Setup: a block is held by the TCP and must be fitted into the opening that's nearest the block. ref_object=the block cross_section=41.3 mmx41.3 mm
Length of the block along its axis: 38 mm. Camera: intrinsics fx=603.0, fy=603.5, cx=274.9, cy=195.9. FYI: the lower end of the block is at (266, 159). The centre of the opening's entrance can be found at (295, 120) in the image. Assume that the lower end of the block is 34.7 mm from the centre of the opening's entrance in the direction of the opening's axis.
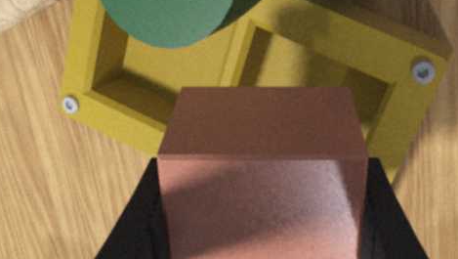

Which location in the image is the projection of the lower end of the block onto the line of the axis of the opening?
(256, 156)
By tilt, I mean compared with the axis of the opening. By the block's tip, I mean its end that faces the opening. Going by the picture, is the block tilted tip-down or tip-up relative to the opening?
tip-up
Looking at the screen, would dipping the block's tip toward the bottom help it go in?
Yes
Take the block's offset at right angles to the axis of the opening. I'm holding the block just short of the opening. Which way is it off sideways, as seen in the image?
Right.
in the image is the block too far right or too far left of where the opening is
too far right
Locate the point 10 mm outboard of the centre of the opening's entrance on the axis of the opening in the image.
(285, 130)
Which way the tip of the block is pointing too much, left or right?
It points too much to the left.
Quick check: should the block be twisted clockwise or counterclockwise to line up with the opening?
clockwise
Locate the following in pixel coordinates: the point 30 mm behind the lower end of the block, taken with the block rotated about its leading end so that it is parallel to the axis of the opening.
(219, 203)
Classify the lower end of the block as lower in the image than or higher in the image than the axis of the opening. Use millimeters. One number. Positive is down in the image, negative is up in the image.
0.5
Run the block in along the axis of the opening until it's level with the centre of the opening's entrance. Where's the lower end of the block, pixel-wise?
(304, 123)
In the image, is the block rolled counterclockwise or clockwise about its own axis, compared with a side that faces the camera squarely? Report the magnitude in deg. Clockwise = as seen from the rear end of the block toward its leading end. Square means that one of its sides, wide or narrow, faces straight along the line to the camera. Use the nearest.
counterclockwise, 1.9°
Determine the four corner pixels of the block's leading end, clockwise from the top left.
(185, 88), (345, 88), (336, 221), (196, 221)
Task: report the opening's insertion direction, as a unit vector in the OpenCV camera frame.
[0.33, -0.38, 0.86]
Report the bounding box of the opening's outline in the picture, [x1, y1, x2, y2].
[215, 26, 388, 208]
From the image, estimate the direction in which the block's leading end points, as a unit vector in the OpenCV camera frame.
[0.00, -0.52, 0.86]
